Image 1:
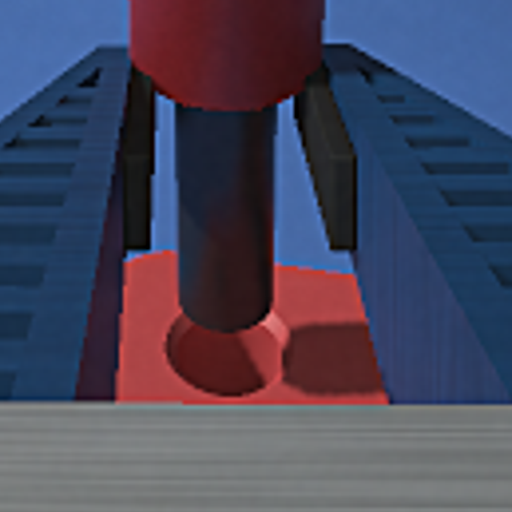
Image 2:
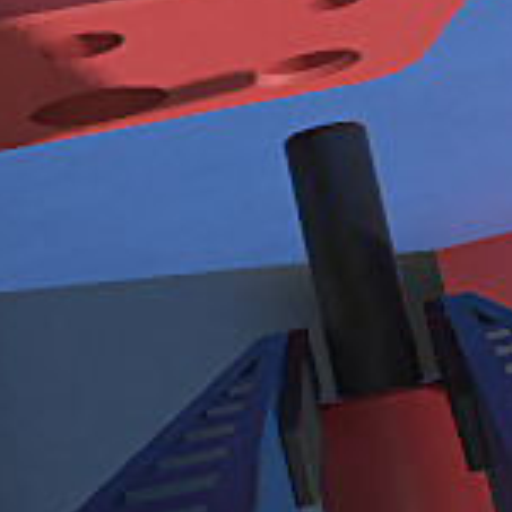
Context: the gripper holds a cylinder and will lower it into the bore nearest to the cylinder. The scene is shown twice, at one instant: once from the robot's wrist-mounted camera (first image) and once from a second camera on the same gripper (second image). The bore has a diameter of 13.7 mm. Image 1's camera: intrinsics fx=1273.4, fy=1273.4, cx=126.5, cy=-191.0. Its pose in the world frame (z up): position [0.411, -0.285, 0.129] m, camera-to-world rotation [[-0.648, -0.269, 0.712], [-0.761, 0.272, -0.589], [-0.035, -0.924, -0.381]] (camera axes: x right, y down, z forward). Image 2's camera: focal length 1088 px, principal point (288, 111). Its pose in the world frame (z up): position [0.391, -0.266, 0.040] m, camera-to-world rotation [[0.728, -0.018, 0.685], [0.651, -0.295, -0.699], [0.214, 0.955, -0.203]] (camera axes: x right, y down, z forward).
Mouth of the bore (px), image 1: (228, 345)
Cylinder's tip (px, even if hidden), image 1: (225, 300)
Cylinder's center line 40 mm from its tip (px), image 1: (225, 21)
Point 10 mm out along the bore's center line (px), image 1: (228, 285)
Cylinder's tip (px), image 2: (323, 131)
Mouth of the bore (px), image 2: (305, 68)
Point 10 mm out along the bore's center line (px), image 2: (321, 135)
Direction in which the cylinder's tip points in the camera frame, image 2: [-0.21, -0.96, 0.20]
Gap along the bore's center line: 10.1 mm
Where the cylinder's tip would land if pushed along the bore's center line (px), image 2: (307, 63)
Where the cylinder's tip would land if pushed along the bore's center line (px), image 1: (225, 362)

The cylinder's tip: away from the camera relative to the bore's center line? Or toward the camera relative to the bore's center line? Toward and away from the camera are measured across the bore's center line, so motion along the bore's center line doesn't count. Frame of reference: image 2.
Toward

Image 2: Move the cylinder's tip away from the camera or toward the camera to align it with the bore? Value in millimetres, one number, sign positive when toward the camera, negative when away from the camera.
-2.7

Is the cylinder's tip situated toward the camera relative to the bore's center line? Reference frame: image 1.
Yes

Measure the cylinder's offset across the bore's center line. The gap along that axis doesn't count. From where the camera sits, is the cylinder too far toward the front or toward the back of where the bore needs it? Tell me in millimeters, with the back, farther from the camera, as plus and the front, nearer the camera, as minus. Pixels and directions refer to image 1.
-2.7 mm
